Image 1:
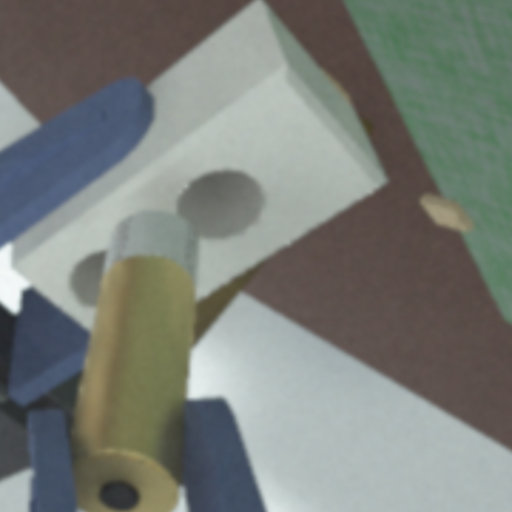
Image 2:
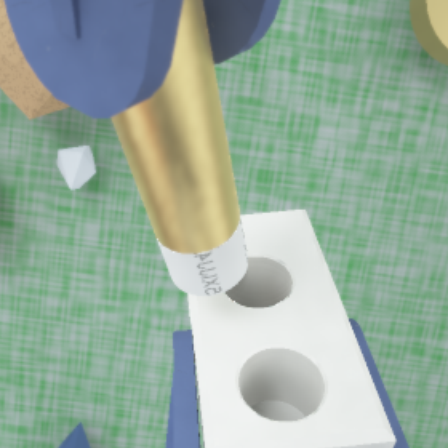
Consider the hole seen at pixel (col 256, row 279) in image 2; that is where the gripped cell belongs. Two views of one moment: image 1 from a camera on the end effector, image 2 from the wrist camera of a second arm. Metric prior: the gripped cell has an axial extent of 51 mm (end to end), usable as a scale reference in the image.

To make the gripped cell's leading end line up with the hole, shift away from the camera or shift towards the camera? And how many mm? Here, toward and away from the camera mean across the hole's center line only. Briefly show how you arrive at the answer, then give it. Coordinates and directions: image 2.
Image 2: tip at (208, 264), hole at (256, 279)
Image 1: tip at (154, 245), hole at (220, 207)
Let g be the gap along the axis, d the offset away from image 2's camera, and s the offset to the right in image 2
s ≈ -9.2 mm
In image 2 it looks 2.1 mm out along the axis: 0.69 g + 0.72 d + 0.04 s = 2.1
In image 1 it looks -11.3 mm across the axis (right is positive): 0.96 d + 0.29 s = -11.3
Solving: g = 13.0 mm, d = -9.0 mm
=> 9.0 mm away

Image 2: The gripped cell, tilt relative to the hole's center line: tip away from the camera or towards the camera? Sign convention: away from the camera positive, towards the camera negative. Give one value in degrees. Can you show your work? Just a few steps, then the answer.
Tip at (208, 264)
30 mm back along its center line: (171, 128)
If it were straight, that would be at (202, 111)
The difference has a component of 13.6 px towards the camera
At about 3.67 px/mm, that's 13.6 / 3.67 = 3.7 mm
Its rear end leans asin(3.7 / 30) = 7° that way, so its tip points away from the camera
=> 7
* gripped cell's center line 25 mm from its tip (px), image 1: (139, 351)
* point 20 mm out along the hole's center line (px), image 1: (239, 284)
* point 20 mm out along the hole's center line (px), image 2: (260, 202)
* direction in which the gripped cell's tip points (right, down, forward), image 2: [0.20, 0.62, 0.76]
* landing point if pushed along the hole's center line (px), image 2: (210, 311)
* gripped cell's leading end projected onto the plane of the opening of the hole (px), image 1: (147, 197)

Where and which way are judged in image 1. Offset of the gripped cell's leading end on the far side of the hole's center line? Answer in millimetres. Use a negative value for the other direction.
-5.5

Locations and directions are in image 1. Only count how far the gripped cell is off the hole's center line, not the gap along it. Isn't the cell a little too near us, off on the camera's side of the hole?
Yes
